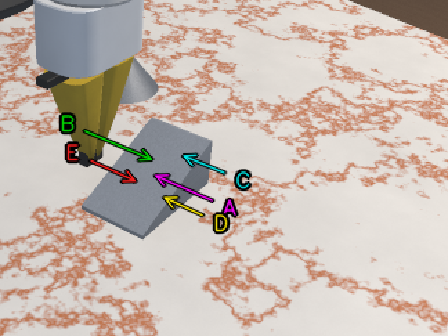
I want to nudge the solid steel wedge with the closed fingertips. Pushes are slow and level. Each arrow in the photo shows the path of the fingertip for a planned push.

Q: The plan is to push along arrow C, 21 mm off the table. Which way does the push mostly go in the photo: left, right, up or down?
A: left

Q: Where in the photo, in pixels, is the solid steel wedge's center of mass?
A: (156, 173)

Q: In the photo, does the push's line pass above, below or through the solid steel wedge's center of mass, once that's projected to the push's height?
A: Above it

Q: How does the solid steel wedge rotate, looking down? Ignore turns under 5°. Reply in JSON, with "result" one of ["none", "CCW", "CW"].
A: {"result": "CCW"}
